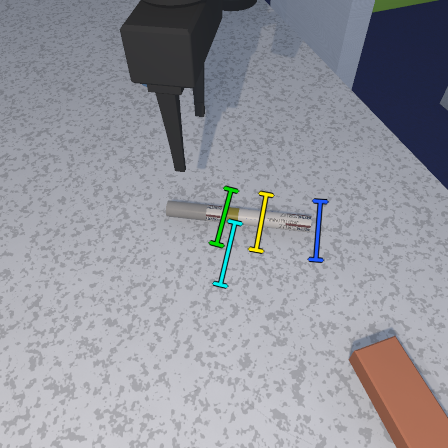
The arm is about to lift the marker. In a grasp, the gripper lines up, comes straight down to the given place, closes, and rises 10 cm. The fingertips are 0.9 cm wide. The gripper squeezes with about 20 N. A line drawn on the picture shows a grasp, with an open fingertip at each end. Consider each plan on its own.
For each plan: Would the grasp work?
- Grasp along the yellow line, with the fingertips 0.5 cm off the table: Yes.
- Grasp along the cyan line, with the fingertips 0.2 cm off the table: No.
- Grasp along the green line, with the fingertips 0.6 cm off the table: Yes.
